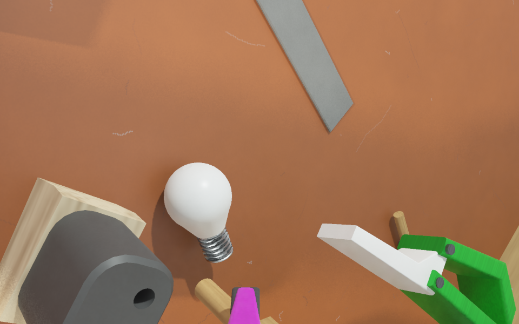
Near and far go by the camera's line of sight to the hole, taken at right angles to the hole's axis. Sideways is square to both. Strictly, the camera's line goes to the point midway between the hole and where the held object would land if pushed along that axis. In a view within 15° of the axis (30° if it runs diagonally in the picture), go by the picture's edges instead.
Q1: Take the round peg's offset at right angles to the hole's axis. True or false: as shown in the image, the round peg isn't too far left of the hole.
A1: True
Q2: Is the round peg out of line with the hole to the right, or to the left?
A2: right
